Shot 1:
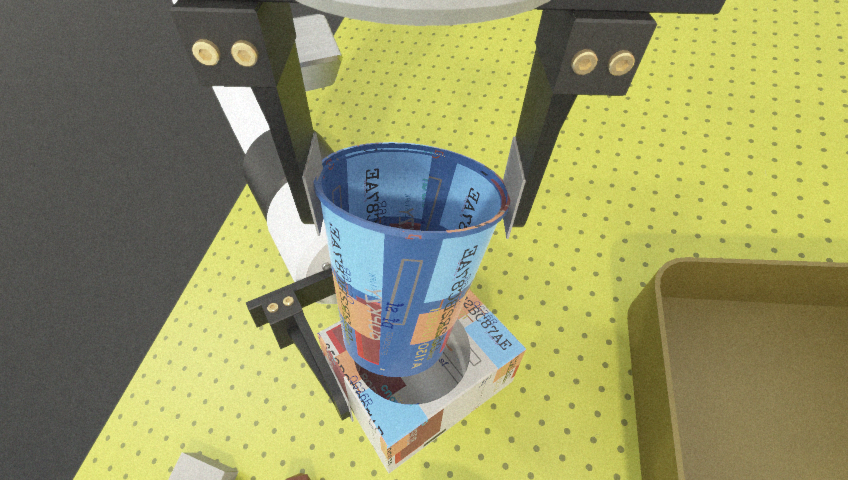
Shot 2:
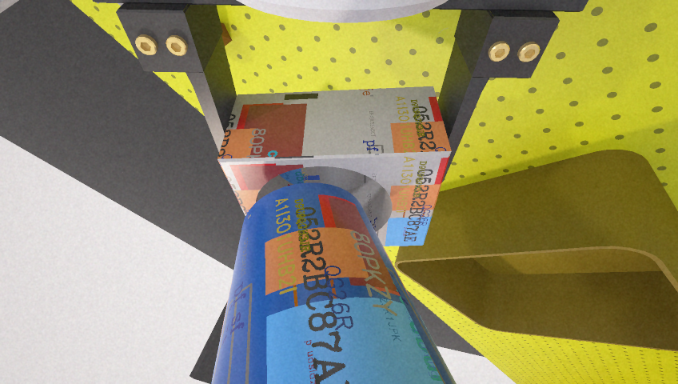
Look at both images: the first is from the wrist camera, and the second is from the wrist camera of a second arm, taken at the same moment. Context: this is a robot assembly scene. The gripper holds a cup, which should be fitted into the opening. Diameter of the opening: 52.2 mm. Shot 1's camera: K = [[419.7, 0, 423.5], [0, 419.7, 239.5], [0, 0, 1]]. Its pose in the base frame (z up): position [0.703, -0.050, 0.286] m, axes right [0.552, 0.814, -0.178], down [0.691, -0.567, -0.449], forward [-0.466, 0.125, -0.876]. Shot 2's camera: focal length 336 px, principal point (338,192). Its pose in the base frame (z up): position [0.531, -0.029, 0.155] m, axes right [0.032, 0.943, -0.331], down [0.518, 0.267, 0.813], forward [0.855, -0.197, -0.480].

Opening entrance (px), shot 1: (412,346)
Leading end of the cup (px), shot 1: (395,335)
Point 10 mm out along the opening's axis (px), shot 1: (412,334)
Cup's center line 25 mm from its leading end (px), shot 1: (400,290)
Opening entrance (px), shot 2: (324,211)
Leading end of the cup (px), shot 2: (305,227)
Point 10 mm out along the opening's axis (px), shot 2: (323,234)
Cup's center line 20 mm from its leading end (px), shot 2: (312,275)
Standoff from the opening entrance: 9.8 mm
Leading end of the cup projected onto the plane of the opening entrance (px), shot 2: (307,205)
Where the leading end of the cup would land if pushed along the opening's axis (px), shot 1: (395,346)
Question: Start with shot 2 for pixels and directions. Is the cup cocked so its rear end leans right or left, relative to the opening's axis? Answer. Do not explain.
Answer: Right
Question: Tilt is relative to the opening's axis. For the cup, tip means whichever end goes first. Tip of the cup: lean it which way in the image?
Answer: Right
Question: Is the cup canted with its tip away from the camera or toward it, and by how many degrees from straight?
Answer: Tip away from the camera, 9°
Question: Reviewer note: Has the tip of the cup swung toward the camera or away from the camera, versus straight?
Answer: The tip has swung 9° away from the camera.
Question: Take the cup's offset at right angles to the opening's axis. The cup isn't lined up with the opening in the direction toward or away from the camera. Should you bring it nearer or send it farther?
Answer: Farther
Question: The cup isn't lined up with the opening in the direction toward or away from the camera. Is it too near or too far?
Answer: Too near
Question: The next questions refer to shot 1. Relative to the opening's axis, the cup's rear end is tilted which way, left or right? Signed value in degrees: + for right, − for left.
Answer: +5
